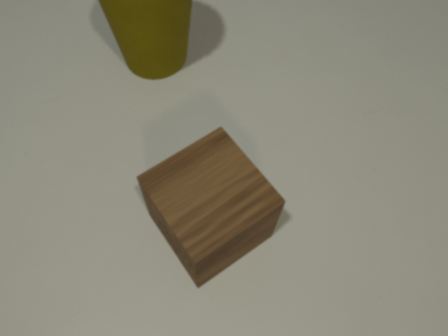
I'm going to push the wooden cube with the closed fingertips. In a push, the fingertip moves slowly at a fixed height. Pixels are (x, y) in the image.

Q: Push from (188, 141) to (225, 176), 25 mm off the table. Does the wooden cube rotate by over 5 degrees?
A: Yes.
